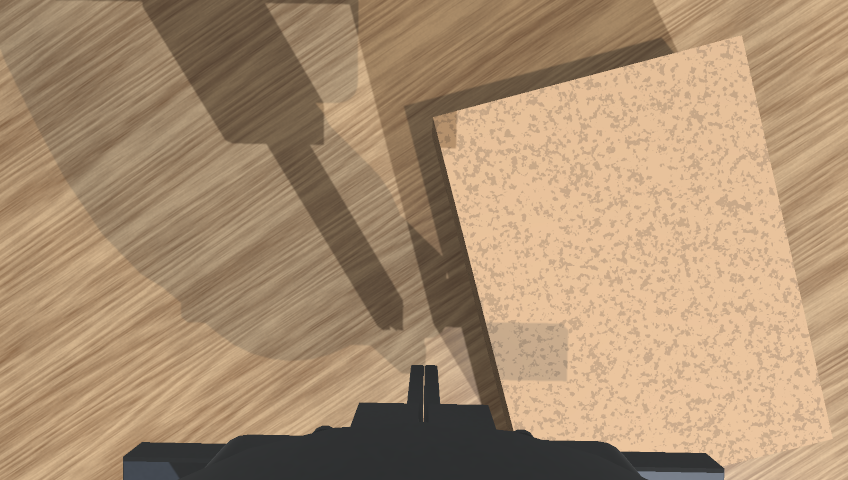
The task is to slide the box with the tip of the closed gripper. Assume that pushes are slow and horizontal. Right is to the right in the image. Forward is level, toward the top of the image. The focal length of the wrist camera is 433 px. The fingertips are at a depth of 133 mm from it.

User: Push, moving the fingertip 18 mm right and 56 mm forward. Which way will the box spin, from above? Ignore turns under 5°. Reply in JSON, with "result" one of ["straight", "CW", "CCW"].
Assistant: {"result": "CW"}

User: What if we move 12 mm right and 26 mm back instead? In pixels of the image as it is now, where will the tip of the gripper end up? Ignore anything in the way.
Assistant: (461, 462)
